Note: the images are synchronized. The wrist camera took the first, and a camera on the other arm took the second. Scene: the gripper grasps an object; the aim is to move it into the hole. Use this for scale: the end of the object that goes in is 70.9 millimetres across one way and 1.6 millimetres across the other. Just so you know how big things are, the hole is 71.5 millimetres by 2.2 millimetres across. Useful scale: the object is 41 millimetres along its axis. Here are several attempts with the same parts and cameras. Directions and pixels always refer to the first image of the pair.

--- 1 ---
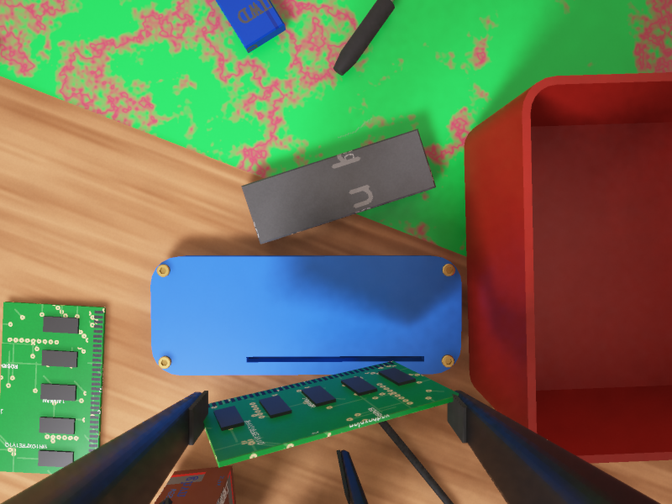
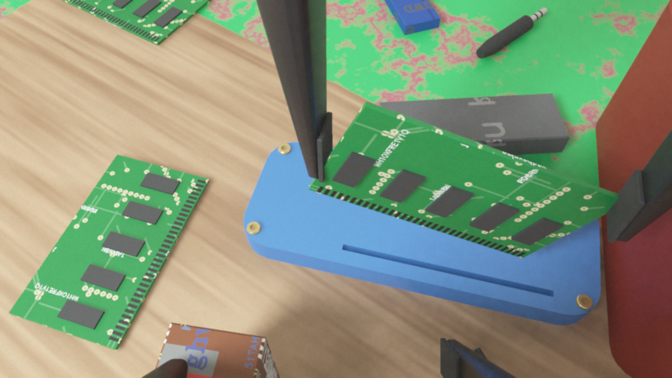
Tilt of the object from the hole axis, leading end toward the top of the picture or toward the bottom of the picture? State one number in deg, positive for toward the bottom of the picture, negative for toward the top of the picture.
0
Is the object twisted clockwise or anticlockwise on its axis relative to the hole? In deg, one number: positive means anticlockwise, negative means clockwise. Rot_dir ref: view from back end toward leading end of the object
6
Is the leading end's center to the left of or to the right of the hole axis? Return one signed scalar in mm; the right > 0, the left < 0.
-11.6
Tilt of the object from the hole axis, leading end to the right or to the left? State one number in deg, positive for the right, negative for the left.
-21
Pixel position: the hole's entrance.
(335, 359)
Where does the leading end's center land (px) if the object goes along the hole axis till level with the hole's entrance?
(306, 362)
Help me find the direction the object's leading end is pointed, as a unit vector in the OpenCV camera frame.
[-0.38, -0.04, 0.92]
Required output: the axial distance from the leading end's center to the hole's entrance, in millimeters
28.2

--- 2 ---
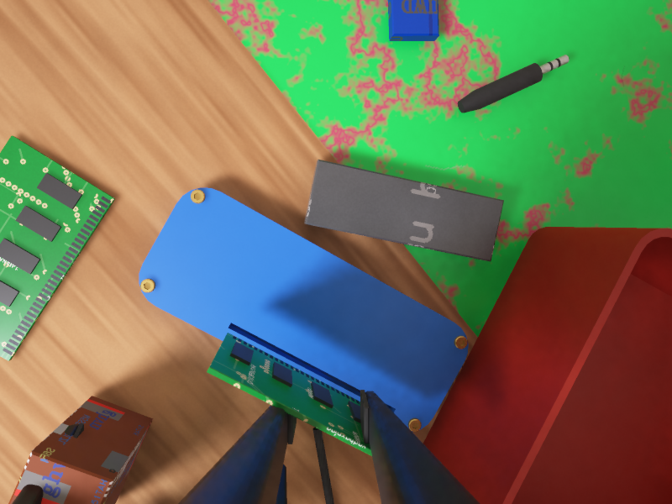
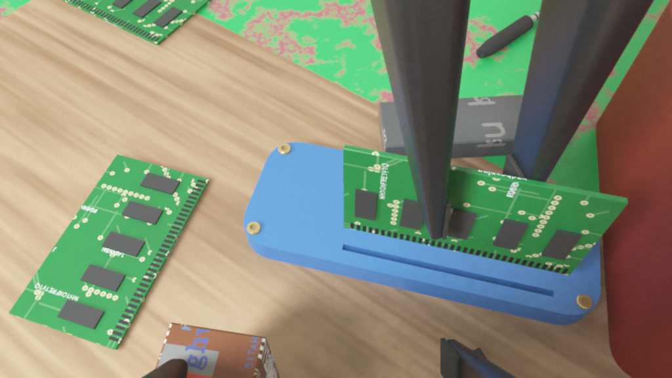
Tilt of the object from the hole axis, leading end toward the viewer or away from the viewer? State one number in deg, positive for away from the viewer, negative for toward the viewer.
0
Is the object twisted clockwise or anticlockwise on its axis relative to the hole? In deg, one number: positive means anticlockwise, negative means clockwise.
0
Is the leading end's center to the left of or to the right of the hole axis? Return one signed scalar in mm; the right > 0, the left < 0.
0.2
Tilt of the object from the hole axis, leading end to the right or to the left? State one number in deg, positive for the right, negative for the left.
0
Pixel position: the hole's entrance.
(313, 369)
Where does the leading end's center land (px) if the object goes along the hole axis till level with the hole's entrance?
(314, 369)
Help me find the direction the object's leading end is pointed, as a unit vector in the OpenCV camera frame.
[-0.10, -0.05, 0.99]
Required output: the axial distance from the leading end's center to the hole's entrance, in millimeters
14.9

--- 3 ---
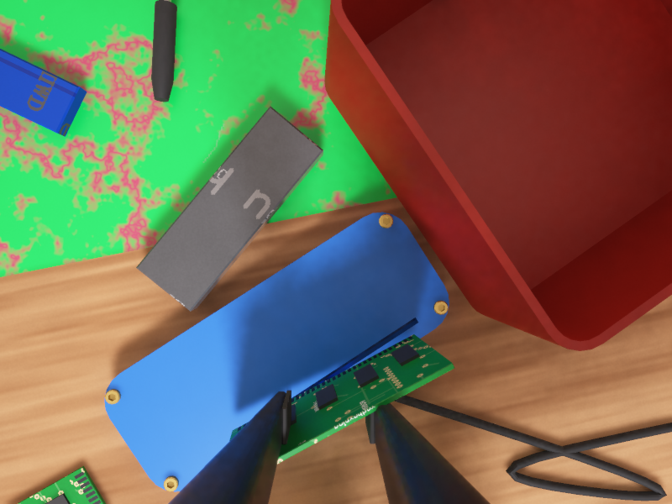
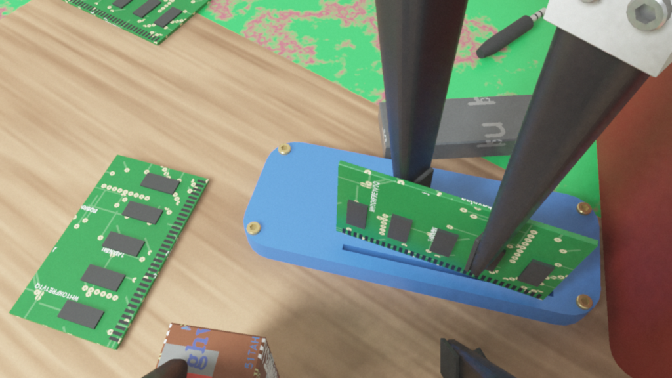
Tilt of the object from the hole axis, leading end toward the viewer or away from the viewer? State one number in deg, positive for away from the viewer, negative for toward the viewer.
-1
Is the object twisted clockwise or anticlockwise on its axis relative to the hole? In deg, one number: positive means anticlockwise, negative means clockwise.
-6
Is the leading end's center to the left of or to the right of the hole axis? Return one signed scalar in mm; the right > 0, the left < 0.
-3.1
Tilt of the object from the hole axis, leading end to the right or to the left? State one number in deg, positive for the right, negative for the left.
-3
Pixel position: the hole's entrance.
(333, 374)
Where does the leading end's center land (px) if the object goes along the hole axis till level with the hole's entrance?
(325, 380)
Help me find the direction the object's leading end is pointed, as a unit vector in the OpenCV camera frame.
[-0.10, -0.03, 0.99]
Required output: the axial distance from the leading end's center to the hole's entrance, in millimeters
3.9

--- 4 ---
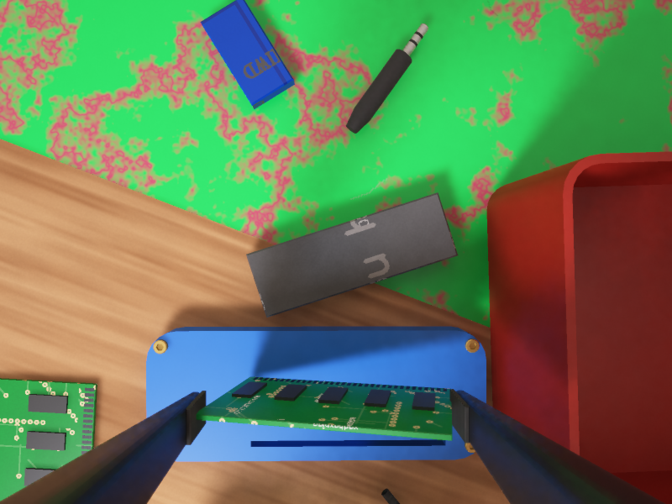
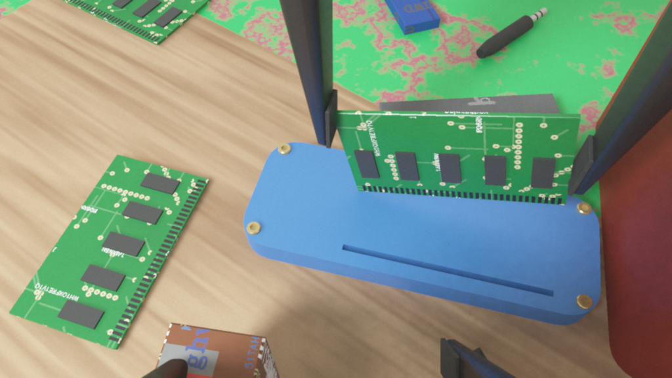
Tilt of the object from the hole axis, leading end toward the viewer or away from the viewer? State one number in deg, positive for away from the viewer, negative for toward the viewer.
2
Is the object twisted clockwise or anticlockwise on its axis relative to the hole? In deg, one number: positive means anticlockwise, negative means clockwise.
0
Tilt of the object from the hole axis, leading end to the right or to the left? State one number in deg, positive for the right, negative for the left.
13
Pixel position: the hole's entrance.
(348, 443)
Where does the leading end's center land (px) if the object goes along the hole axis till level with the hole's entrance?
(345, 377)
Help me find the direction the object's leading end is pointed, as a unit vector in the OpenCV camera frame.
[0.22, -0.01, 0.98]
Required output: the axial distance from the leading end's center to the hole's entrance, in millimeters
9.2
